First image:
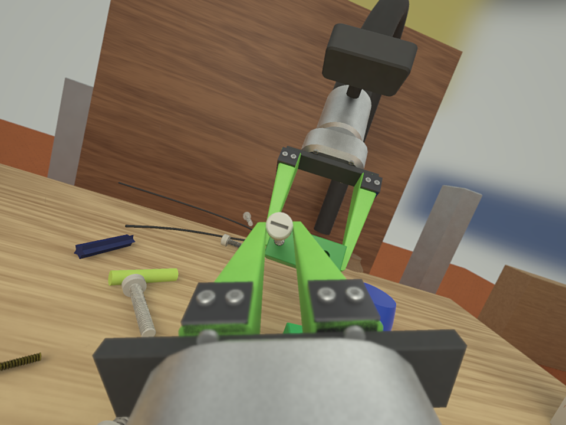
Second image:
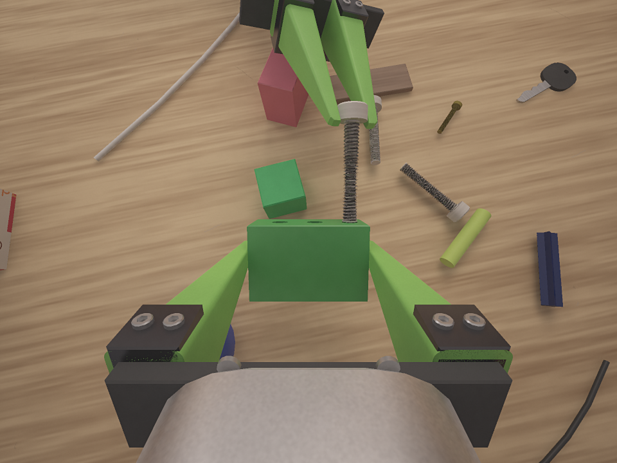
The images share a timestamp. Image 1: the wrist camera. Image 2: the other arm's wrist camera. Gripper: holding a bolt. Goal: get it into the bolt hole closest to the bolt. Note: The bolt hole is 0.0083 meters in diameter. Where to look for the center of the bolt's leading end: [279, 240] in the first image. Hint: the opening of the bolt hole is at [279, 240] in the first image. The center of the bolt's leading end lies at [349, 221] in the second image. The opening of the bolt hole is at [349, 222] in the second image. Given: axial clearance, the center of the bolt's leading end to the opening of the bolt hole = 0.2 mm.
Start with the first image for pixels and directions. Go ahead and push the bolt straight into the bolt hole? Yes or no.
Yes. It's lined up and straight, so guide it straight in.
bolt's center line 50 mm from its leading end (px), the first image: [279, 227]
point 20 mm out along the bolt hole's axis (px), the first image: [279, 236]
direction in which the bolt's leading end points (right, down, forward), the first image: [-0.01, 0.25, 0.97]
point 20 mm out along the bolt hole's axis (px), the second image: [350, 183]
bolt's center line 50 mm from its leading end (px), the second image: [351, 120]
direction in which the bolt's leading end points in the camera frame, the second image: [0.00, 0.99, 0.16]
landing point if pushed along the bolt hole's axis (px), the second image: [349, 222]
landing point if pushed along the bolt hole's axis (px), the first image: [279, 240]
